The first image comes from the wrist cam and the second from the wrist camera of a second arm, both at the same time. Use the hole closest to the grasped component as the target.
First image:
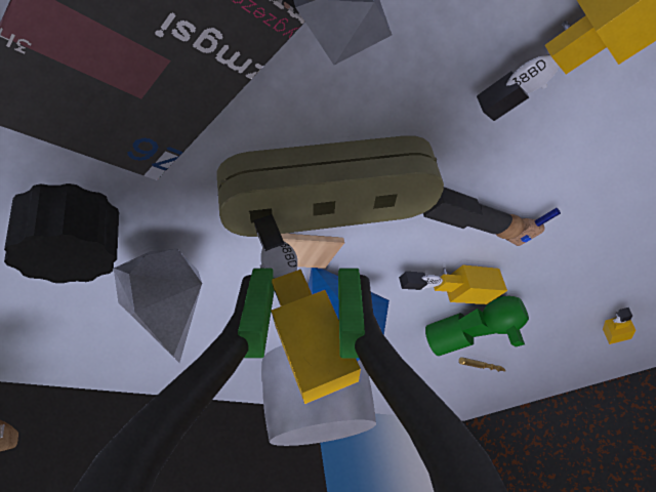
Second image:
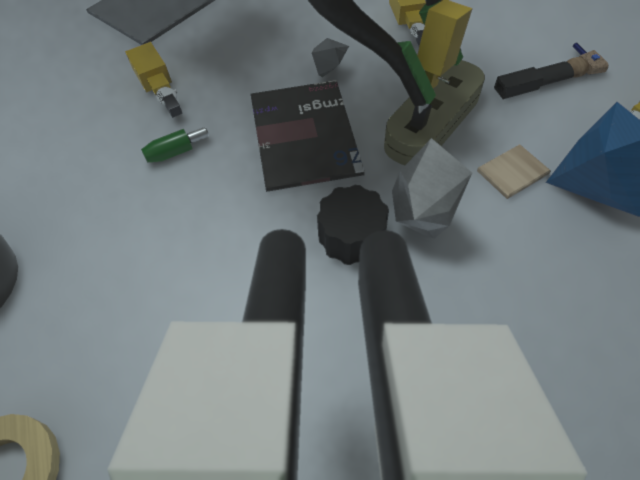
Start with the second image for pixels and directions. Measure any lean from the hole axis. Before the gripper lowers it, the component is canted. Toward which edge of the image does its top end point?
Right
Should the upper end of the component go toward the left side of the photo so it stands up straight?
Yes
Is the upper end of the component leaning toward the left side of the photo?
No
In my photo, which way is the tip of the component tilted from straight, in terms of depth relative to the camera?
Toward the camera
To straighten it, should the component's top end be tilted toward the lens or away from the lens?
Toward the lens, 12 degrees.
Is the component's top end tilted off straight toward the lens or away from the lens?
Away from the lens, 12 degrees.
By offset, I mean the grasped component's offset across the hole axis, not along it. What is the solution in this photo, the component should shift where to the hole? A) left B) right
A
